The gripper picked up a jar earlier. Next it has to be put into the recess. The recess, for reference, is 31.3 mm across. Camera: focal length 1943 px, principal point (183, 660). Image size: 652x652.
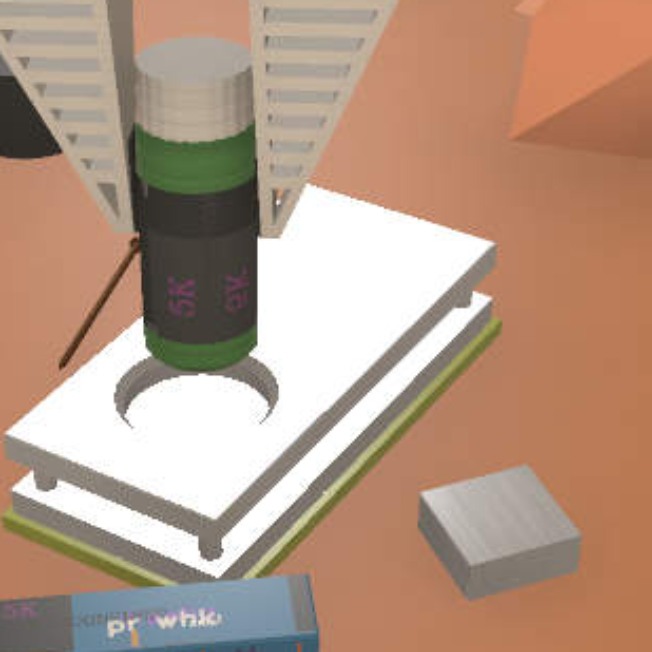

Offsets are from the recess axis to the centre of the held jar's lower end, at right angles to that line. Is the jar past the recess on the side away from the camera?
Yes
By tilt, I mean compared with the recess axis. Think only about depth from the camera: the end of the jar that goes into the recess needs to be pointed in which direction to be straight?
Away from the camera
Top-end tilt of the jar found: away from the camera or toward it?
The top end is tilted 5° away from the camera.
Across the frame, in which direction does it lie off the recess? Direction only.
right
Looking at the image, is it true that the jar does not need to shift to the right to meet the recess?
Yes
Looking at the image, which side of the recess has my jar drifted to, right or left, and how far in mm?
Right, 1.6 mm
